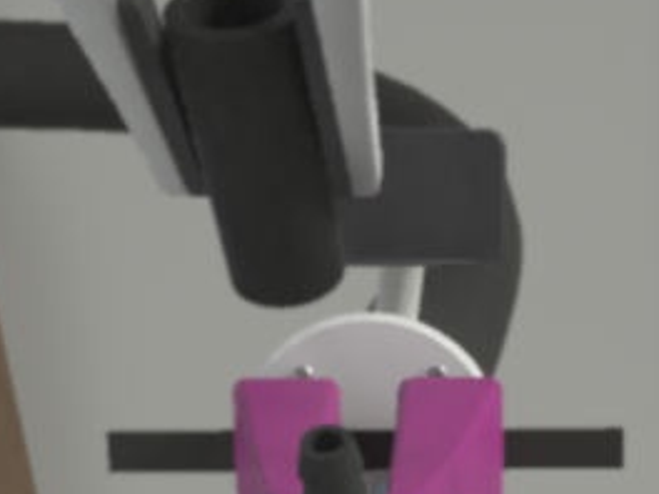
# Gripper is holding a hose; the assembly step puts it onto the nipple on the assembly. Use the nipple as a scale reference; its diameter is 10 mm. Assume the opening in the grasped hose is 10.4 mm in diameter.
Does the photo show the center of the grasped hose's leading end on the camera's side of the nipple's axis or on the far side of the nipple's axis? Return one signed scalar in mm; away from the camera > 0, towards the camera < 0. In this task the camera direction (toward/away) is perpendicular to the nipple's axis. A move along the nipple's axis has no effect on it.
1.2

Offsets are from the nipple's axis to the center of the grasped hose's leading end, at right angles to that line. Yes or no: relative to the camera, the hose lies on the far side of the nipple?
Yes

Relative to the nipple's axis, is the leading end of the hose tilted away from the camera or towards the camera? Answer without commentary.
Away

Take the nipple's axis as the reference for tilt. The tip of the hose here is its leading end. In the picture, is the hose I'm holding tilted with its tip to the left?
No

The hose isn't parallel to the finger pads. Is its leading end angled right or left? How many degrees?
Right, 1°

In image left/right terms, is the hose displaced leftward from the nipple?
Yes

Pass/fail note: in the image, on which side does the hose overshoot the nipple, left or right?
Left

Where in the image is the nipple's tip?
(326, 441)

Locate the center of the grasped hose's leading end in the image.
(288, 273)

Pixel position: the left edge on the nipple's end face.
(299, 445)

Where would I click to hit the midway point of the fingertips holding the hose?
(273, 183)

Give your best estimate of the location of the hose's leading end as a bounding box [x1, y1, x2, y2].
[230, 240, 345, 310]

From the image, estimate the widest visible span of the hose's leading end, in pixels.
116 px

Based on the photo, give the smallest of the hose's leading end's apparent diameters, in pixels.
69 px

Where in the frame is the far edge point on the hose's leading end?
(283, 240)

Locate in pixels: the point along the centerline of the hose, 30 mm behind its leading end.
(241, 44)

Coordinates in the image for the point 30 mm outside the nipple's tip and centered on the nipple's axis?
(297, 265)

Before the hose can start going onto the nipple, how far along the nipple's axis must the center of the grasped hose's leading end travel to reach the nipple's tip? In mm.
28.1 mm

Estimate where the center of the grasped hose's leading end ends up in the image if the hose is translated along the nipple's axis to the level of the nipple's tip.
(316, 437)
